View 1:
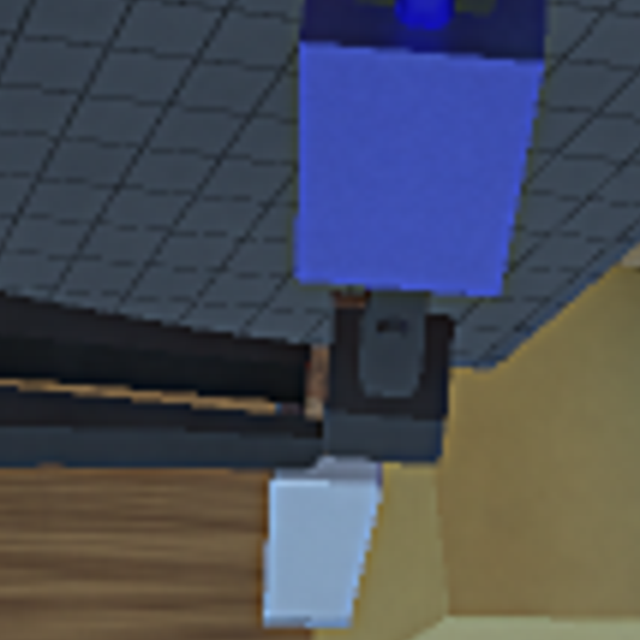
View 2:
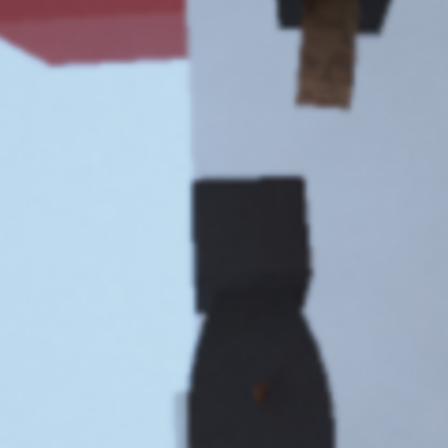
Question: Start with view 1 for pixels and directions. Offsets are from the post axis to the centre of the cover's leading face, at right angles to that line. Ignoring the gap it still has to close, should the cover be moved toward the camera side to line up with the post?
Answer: No

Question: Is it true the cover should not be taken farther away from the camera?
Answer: No

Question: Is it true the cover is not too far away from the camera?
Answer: Yes

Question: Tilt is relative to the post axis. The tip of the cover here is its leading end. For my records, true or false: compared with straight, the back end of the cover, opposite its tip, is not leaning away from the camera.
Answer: False

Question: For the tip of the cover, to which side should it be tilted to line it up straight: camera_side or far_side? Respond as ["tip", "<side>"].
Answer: ["tip", "far_side"]

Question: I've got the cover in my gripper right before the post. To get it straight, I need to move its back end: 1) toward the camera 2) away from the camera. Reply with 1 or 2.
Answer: 1

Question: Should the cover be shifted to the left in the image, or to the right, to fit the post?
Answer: It should be shifted to the left.

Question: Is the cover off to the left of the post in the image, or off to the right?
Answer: It's off to the right.

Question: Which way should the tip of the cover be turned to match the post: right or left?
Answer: Left

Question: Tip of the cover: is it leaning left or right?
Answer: Right.

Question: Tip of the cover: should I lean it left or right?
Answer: Left.
